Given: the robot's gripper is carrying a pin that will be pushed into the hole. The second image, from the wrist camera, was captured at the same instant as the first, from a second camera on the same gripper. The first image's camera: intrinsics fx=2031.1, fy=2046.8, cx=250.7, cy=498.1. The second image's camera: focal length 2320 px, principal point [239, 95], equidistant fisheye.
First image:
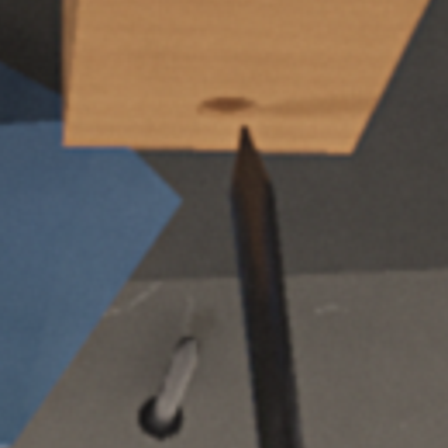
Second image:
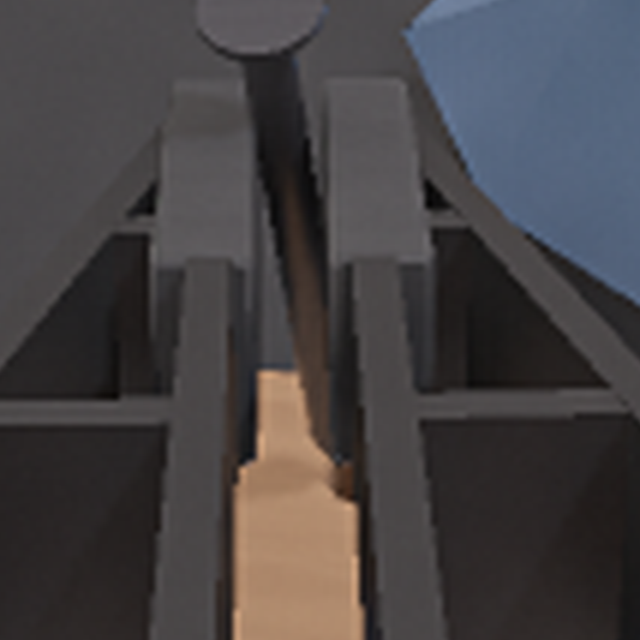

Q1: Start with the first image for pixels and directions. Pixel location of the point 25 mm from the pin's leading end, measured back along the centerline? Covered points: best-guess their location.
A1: [275, 400]

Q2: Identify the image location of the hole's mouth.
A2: [228, 108]

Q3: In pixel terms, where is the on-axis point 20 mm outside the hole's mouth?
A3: [232, 328]

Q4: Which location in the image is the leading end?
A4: [244, 125]

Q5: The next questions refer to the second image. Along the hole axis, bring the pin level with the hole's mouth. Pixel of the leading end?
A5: [337, 473]

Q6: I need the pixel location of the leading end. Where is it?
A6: [337, 465]

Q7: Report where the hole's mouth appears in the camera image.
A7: [353, 477]

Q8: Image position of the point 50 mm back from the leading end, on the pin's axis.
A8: [275, 101]

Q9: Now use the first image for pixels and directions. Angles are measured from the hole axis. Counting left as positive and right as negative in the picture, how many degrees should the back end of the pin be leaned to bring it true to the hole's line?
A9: 5.3°

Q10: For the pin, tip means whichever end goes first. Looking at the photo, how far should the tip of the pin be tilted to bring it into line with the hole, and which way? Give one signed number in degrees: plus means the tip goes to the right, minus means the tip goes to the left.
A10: 5.3°

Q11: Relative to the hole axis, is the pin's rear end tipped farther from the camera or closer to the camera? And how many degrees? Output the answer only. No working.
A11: farther, 0.5 degrees

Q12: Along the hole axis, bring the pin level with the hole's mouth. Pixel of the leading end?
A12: [243, 110]

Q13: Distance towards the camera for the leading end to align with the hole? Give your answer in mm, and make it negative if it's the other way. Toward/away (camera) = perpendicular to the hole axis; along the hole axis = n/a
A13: 0.4

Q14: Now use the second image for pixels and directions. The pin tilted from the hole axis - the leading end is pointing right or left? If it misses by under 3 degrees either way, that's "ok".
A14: right

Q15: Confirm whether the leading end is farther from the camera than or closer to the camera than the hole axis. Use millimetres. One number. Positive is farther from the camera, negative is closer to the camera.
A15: 0.3

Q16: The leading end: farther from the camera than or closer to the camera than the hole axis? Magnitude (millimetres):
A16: farther, 0.3 mm

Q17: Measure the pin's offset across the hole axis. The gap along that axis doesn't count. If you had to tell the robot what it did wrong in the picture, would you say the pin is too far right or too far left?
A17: I'd say it's too far left.
